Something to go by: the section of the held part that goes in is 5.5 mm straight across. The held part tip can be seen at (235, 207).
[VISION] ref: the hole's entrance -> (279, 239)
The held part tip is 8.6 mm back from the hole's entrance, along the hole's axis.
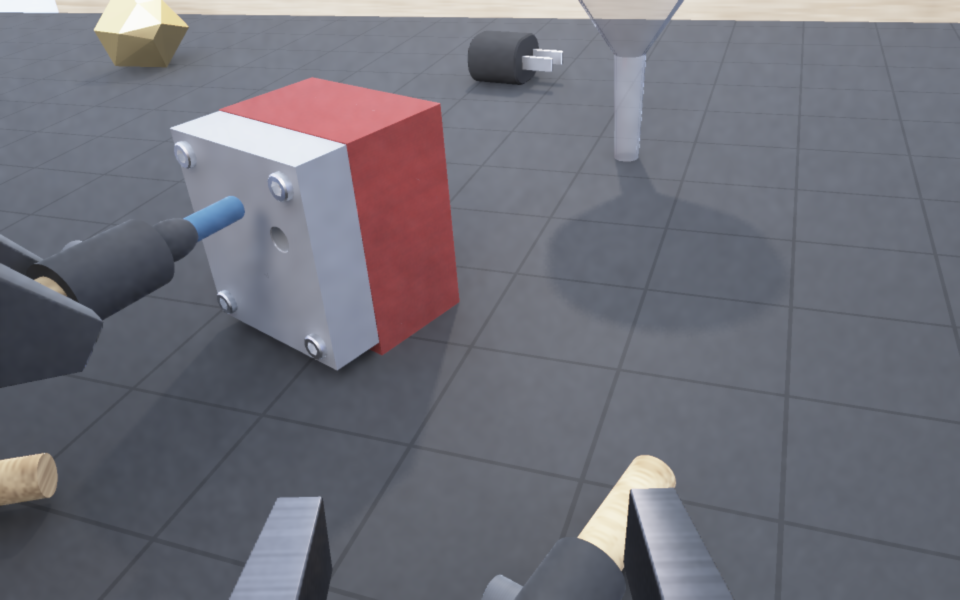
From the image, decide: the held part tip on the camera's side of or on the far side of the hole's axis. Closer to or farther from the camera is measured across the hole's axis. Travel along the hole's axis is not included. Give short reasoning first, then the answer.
Tip at (235, 207), hole at (279, 239)
Gap along the axis ≈ 8.6 mm
Pushed straight in, it lands at (267, 193)
Its miss has a component of 10.9 px towards the camera
Scale that way ≈ 2.19 px/mm
Offset = 10.9 / 2.19 = 5.0 mm
Answer: Camera's side
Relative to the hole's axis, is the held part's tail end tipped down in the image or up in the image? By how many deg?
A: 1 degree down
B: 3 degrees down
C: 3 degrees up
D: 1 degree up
B
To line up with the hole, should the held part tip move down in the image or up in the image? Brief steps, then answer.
Tip at (235, 207), hole at (279, 239)
Gap along the axis ≈ 8.6 mm
Pushed straight in, it lands at (267, 193)
Its miss has a component of 47.4 px up in the image
Scale that way ≈ 4.48 px/mm
Offset = 47.4 / 4.48 = 10.6 mm
Answer: Down
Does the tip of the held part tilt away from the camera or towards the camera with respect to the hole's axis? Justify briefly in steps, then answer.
If it were straight, the held part would be seen about 63° from end-on
It's seen about 51° from end-on
Its tail end leans 63 - 51 = 12° towards the camera, so its tip points away from the camera
Answer: Away
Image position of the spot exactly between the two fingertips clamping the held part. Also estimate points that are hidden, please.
(67, 313)
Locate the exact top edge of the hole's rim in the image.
(273, 227)
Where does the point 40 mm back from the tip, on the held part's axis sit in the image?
(77, 288)
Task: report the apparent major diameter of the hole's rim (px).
27 px
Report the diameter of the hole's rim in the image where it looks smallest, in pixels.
13 px
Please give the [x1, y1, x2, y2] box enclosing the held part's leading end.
[225, 195, 245, 218]
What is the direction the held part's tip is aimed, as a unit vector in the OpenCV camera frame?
[0.46, -0.45, 0.76]
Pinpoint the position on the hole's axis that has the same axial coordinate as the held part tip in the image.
(249, 254)
